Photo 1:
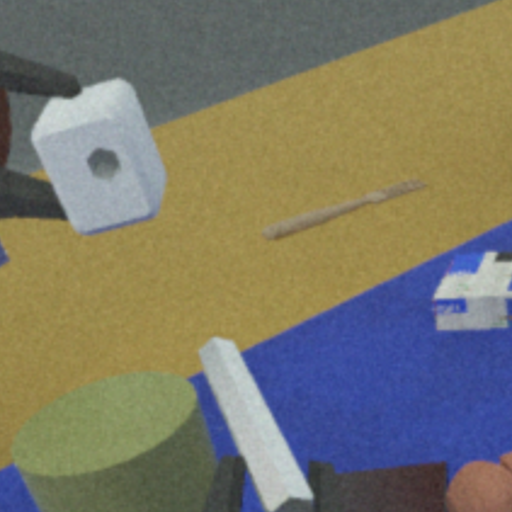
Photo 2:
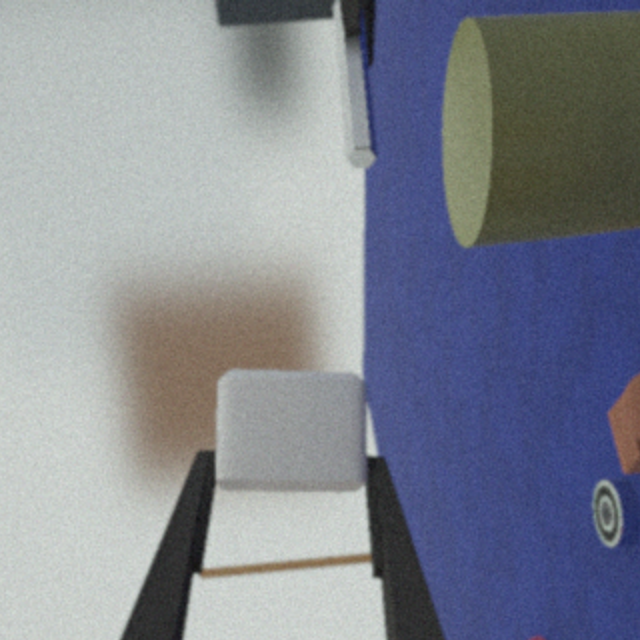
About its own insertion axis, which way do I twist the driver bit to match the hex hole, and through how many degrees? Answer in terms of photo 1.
Counterclockwise, through 6.2 degrees.

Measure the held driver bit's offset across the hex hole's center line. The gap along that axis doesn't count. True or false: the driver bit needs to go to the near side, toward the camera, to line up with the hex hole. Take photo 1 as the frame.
True

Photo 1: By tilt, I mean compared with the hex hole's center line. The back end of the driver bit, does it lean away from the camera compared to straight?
No

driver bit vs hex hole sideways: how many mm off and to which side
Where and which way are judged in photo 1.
34.4 mm, right

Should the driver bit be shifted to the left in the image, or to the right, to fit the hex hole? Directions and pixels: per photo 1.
It should be shifted to the left.

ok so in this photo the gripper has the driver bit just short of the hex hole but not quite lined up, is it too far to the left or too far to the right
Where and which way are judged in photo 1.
too far to the right

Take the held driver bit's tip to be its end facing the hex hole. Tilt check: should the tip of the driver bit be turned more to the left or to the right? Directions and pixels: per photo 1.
right

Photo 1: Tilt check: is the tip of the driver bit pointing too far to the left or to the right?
left
